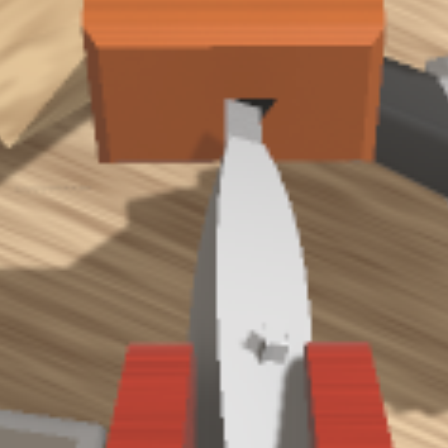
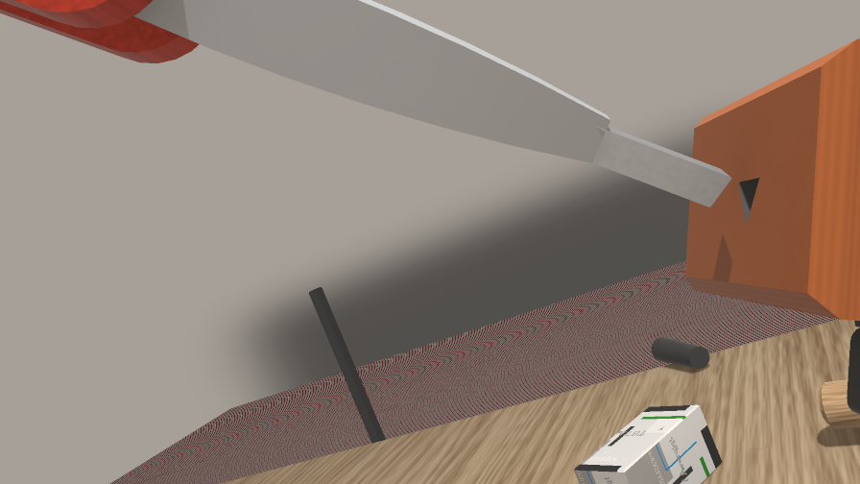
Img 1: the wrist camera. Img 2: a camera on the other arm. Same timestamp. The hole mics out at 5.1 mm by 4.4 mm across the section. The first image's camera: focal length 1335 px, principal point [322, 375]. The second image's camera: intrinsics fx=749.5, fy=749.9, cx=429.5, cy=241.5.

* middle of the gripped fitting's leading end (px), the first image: [239, 112]
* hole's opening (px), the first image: [256, 108]
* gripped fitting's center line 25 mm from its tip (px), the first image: [242, 208]
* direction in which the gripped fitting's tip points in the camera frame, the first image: [-0.07, -0.56, 0.82]
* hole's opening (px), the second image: [747, 195]
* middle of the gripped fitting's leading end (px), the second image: [721, 185]
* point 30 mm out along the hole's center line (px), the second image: [435, 176]
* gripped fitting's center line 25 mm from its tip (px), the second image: [484, 95]
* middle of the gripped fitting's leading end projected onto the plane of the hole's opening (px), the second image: [740, 186]
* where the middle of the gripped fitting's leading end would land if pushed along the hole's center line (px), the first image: [239, 101]
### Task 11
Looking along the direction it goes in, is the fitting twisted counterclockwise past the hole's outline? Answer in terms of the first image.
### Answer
No.
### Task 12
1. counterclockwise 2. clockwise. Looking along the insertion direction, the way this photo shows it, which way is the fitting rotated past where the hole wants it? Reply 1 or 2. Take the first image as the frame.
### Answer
2
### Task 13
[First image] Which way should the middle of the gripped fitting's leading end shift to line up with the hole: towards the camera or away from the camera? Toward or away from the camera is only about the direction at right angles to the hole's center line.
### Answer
away
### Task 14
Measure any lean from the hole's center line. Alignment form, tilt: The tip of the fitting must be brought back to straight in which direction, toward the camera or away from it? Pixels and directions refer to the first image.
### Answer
The tip must be brought back 18° toward the camera.
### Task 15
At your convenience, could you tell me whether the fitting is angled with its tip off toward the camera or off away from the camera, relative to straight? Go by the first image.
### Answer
Away
